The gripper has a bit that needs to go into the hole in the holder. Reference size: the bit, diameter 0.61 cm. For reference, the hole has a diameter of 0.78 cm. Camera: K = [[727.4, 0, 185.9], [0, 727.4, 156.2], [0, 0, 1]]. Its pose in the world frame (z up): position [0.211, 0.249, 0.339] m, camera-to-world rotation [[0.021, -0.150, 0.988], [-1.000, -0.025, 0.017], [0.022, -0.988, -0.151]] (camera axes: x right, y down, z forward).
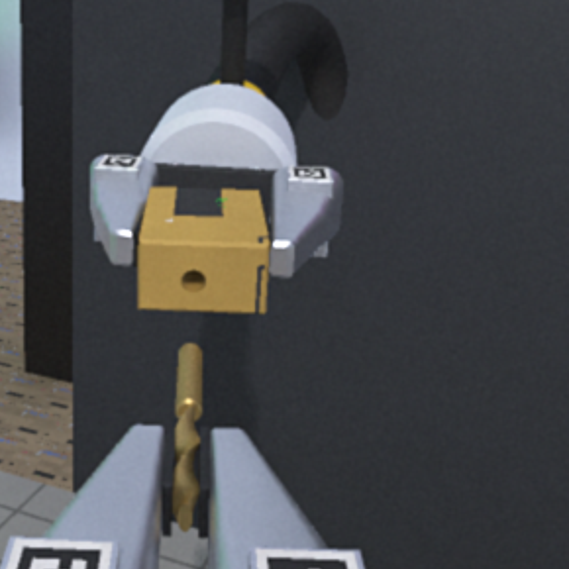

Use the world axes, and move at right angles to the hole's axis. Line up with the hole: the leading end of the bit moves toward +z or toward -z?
+z
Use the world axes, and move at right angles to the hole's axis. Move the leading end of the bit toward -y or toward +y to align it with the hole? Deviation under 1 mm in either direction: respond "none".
none
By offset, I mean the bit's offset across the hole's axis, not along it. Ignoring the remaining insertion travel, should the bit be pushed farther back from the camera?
No.
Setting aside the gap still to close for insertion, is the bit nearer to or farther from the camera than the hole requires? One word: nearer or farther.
farther
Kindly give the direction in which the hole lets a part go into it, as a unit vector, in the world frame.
[0.99, 0.00, 0.14]
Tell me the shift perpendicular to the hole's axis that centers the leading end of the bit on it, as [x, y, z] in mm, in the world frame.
[-0.6, -0.3, 3.9]
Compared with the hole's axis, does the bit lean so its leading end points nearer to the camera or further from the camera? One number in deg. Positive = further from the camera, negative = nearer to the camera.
3
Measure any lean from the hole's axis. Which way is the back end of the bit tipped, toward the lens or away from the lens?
Toward the lens
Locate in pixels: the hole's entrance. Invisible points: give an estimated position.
(193, 281)
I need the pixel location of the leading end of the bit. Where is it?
(190, 352)
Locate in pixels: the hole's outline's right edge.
(206, 281)
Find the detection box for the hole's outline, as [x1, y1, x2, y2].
[181, 270, 206, 292]
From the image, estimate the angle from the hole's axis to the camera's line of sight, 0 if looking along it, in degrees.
27
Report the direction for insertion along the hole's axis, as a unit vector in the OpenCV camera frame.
[0.02, -0.29, 0.96]
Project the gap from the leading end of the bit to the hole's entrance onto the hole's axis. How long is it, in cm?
3.43 cm
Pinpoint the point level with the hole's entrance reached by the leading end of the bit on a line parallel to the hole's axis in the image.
(192, 292)
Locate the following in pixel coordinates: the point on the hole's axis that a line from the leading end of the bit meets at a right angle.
(191, 339)
